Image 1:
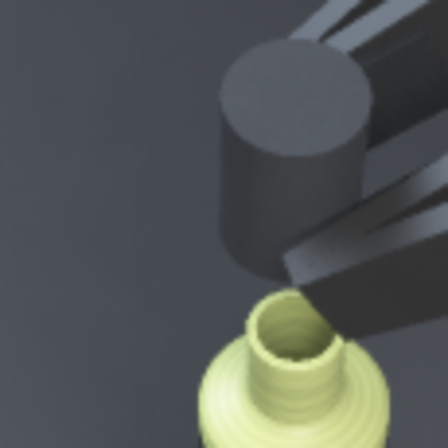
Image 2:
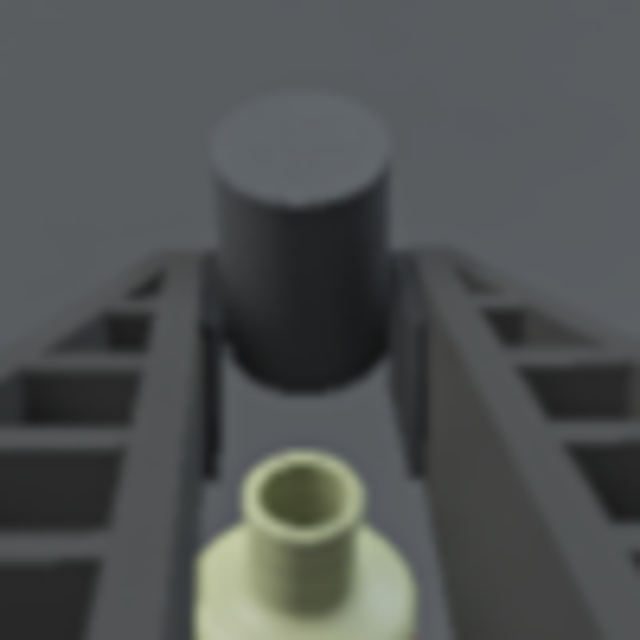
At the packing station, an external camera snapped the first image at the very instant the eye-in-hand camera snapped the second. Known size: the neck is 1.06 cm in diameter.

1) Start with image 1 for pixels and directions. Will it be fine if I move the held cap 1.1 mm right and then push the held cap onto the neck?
Not yet. Tilt the held cap's upper end 2 degrees away from the camera, pivoting on its bottom. Then make that move, and guide it straight on.
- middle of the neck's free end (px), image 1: (296,328)
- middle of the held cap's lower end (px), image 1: (288,226)
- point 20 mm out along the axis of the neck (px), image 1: (299,212)
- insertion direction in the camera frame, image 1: [0.03, 0.58, 0.81]
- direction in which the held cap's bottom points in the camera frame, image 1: [0.01, 0.55, 0.84]
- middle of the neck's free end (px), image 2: (303,495)
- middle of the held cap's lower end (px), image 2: (308,341)
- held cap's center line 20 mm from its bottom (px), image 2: (300,153)
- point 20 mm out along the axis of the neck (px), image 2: (306,331)
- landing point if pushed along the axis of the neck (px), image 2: (305,486)
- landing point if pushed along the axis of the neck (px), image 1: (285,329)
